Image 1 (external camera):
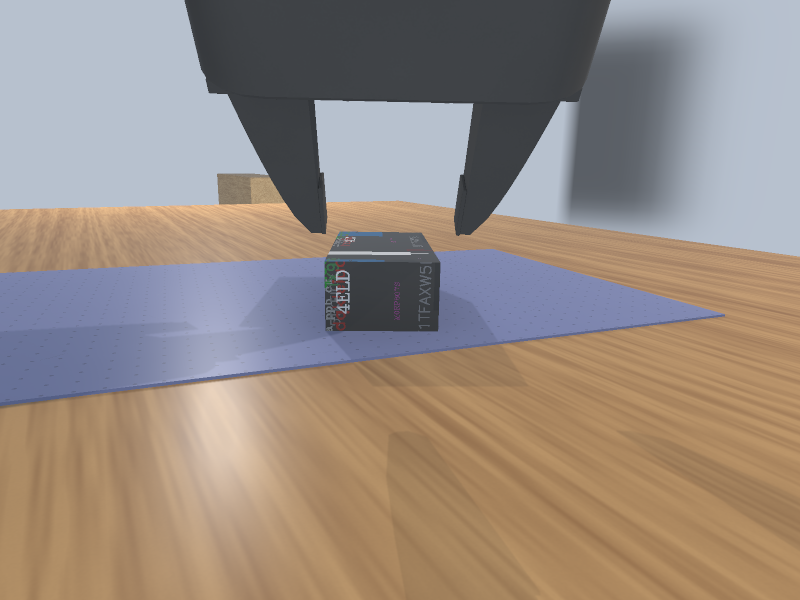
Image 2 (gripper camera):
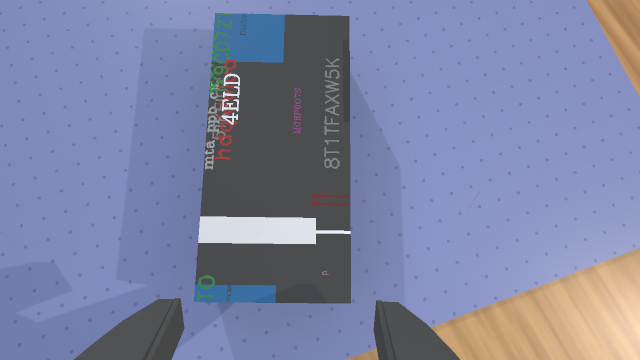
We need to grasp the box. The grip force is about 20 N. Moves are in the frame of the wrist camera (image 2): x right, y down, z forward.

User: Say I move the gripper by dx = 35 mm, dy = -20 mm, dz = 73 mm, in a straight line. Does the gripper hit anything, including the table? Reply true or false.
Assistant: true

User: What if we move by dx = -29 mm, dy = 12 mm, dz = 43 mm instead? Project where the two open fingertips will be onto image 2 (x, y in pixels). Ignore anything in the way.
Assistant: [146, 309] and [291, 311]

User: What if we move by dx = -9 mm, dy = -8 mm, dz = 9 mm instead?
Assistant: [164, 281] and [344, 283]

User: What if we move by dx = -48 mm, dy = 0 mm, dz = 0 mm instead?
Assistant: [28, 312] and [220, 314]
